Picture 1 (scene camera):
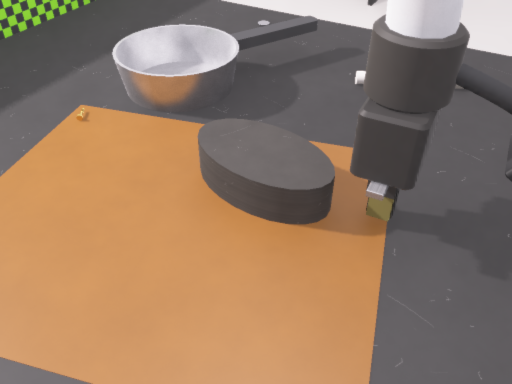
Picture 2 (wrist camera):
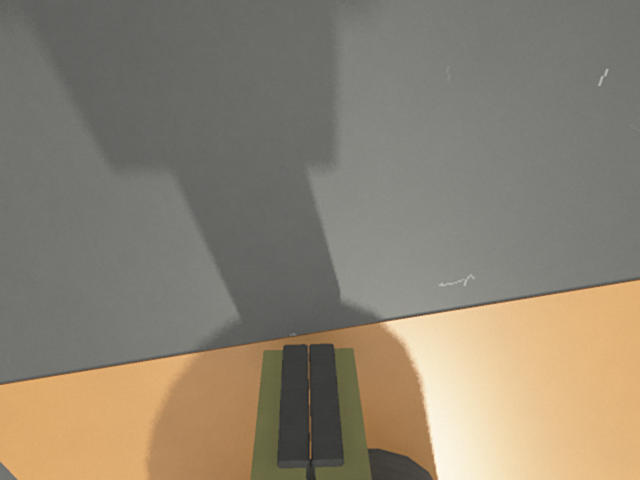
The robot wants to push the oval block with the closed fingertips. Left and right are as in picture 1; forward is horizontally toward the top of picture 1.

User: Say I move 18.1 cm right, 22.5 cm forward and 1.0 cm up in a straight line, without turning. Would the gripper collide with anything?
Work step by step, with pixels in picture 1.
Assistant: Path of the gripper's tip: (380, 211) to (493, 81)
Height above the table: 0.7 cm to 1.6 cm
Nothing is in the way.
Answer: No.
